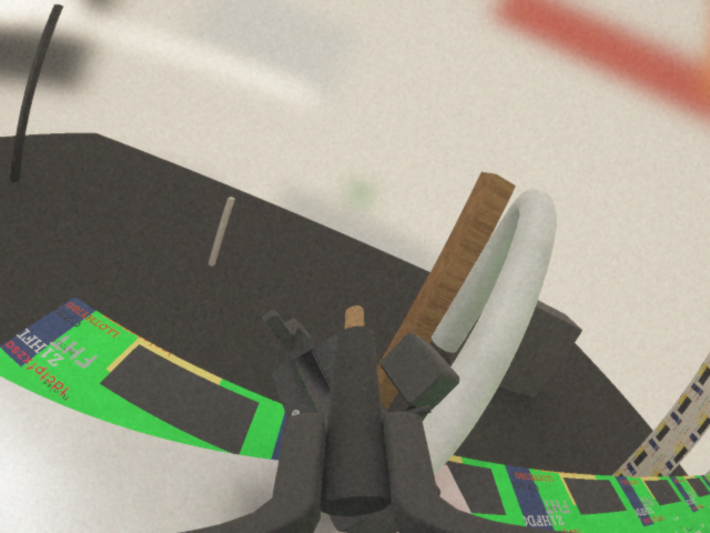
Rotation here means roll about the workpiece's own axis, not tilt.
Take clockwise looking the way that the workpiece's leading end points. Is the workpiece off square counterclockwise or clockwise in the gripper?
Counterclockwise
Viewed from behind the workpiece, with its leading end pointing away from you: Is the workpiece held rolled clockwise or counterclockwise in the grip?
Counterclockwise
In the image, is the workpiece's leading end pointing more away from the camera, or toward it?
Away
